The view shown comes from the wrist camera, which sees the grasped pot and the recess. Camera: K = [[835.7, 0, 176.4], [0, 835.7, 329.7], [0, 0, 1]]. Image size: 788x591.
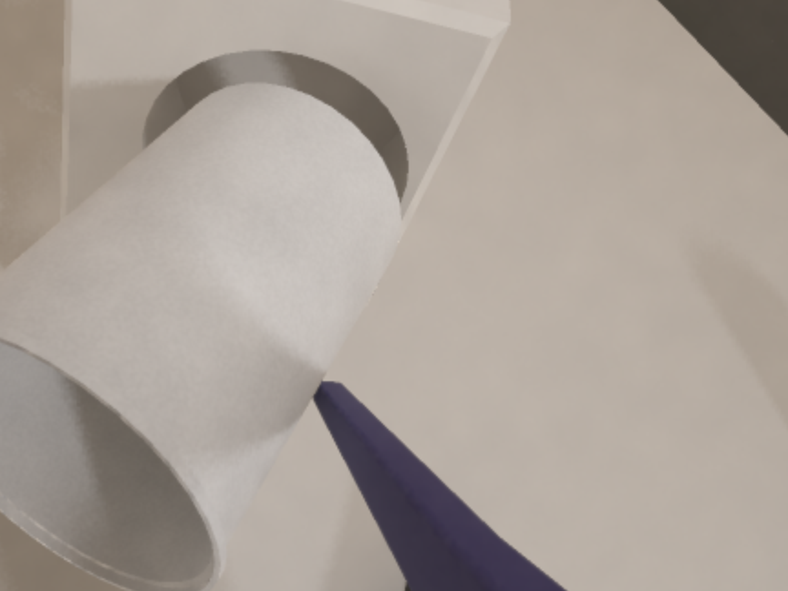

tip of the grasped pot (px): (280, 199)
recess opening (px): (270, 168)
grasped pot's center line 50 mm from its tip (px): (157, 347)
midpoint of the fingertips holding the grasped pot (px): (121, 382)
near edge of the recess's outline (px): (297, 54)
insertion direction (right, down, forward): [0.23, -0.77, 0.60]
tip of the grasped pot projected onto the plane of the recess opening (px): (287, 172)
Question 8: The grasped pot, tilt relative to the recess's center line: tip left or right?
right
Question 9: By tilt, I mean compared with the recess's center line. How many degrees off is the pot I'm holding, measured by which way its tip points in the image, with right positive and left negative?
18°
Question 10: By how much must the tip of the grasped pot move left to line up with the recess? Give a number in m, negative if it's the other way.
0.0038
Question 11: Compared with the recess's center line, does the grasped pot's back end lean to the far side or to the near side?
near side
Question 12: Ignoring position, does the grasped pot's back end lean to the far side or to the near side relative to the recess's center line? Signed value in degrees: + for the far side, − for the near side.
-2
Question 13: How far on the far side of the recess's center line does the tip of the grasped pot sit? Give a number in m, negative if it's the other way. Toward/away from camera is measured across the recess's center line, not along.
0.0002
